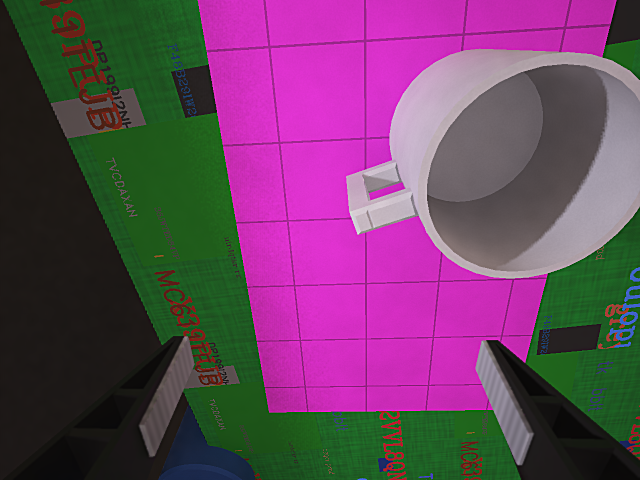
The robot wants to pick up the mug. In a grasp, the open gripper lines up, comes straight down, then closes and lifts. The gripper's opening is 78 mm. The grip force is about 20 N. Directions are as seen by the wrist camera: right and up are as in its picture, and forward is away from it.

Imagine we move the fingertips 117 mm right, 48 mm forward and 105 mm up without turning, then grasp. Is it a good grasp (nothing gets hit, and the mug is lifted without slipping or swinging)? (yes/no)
no

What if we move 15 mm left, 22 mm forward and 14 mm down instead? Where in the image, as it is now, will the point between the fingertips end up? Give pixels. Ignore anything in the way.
[285, 375]

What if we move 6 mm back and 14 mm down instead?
[333, 414]

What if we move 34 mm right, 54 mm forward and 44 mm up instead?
[409, 207]

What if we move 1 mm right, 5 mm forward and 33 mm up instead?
[335, 232]
